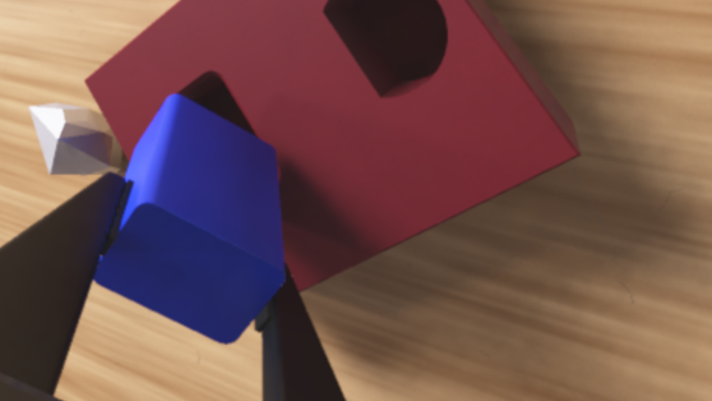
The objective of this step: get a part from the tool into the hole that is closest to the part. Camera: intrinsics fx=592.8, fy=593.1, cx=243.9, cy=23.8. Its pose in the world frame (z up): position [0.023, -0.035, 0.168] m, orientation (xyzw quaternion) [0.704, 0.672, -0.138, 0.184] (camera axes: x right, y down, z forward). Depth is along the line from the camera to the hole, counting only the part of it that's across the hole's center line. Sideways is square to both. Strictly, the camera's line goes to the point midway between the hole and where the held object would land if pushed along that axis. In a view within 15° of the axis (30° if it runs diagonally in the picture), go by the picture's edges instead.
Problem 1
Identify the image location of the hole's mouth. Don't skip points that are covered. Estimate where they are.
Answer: (216, 144)
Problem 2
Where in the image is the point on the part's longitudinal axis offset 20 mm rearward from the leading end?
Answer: (198, 200)
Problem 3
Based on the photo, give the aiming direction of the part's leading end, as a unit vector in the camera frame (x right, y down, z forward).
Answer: [0.01, -0.33, 0.94]
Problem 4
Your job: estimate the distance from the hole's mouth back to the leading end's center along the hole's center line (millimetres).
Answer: 9
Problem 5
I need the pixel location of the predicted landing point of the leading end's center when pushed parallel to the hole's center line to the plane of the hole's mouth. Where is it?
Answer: (222, 143)
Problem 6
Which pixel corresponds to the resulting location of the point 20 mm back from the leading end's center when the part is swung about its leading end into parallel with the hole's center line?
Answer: (160, 176)
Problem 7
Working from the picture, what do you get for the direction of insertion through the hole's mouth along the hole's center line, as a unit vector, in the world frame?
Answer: [0.00, 0.00, -1.00]
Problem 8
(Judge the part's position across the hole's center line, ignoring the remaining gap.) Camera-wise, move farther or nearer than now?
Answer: Farther
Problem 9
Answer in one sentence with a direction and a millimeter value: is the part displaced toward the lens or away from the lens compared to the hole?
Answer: It is displaced 2 mm toward the lens.
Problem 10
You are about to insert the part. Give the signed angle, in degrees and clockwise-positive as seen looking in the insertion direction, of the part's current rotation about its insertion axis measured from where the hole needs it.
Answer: -18.7°
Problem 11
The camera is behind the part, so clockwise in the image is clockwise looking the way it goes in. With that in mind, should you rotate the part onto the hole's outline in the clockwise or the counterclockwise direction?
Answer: Rotate it in the clockwise direction.
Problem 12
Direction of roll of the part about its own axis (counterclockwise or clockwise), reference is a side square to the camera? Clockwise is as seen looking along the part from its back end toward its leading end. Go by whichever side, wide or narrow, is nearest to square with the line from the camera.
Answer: Clockwise
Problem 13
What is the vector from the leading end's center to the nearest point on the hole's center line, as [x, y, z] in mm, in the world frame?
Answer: [0.4, -1.9, 0.0]
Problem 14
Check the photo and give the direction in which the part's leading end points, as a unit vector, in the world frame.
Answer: [-0.28, -0.40, -0.87]
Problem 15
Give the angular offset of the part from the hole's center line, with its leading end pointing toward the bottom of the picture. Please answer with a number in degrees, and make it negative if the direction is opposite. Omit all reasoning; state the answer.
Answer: -25.5
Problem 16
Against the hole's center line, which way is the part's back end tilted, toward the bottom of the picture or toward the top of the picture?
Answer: Down
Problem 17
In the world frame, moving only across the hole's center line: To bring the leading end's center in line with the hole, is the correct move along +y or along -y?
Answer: -y
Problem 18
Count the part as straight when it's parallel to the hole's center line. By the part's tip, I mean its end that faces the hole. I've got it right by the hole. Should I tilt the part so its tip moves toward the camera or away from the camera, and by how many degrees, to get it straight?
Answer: Tip toward the camera, 14.6°
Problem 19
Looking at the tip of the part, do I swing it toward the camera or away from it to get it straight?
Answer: Toward
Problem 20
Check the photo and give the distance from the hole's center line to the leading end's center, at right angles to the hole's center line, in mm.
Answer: 2
